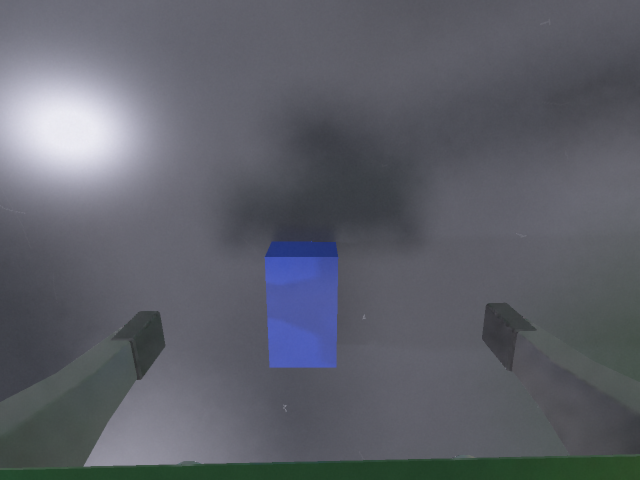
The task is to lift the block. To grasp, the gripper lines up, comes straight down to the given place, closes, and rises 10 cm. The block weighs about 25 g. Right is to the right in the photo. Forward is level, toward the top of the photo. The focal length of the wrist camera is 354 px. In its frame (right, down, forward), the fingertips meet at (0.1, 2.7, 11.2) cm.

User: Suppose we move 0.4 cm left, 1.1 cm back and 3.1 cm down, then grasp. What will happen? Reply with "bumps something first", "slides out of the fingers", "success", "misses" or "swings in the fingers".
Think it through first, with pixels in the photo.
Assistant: Open fingertips: (189, 314) and (436, 308)
Their height above the table: 1.7 cm
Way in: clear.
The fingers overlap it by 0.3 cm from their tips.
Width at the pads: 2.7 cm
Once gripped, the pads press on it head-on.
Weight: about 25 g
Center of mass: (303, 303), 0.0 cm horizontally from the middle of where it's gripped
The pads can hold that.
Answer: success

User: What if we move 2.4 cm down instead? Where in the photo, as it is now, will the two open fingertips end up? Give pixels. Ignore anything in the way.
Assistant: (189, 296) and (455, 290)

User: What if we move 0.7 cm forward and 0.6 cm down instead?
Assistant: (168, 299) and (477, 292)

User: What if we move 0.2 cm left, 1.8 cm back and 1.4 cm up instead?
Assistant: (143, 409) and (487, 401)
